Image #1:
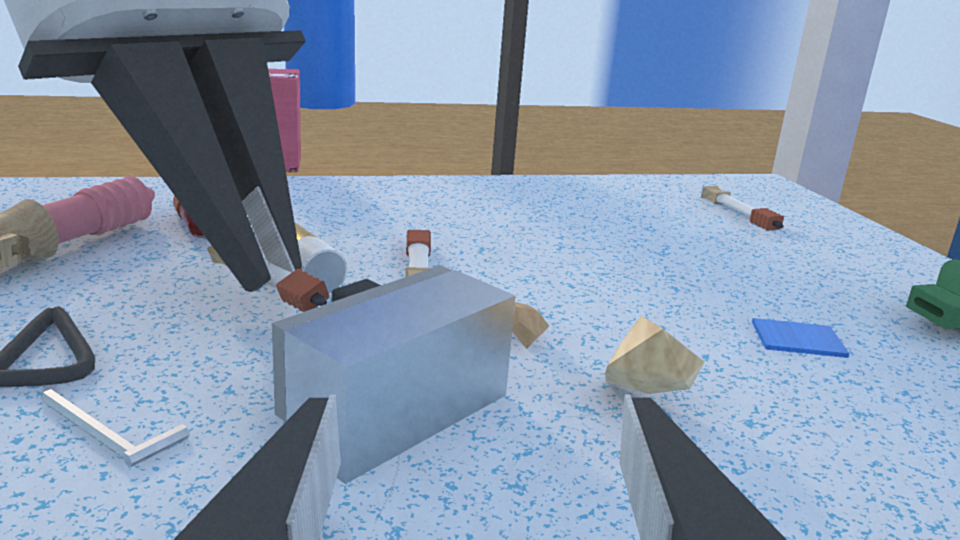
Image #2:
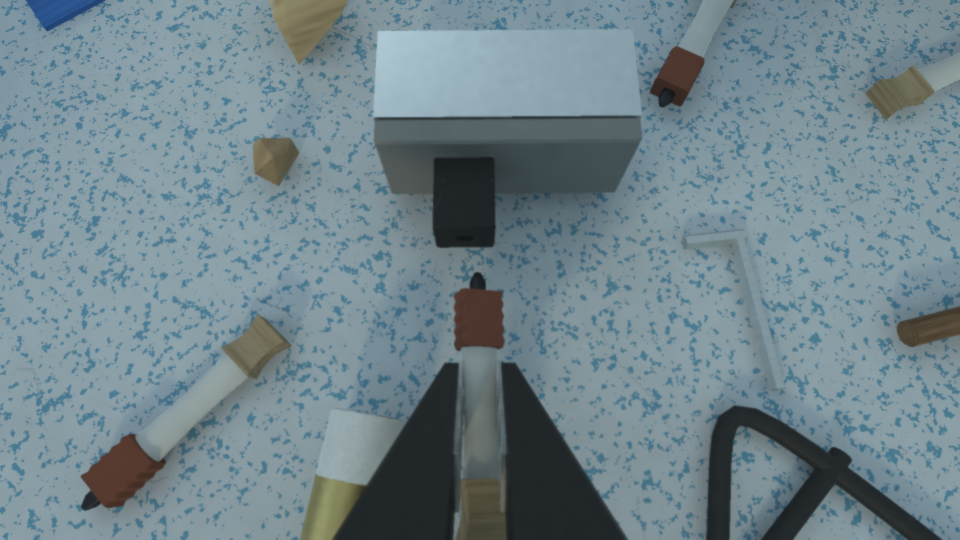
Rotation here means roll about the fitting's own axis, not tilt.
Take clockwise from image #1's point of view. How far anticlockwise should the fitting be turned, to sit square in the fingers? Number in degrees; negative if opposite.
-20.1
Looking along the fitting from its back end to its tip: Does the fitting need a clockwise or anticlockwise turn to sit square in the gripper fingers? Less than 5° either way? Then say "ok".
Anticlockwise
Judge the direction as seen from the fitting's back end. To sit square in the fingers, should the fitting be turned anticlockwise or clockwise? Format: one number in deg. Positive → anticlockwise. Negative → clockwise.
20.1
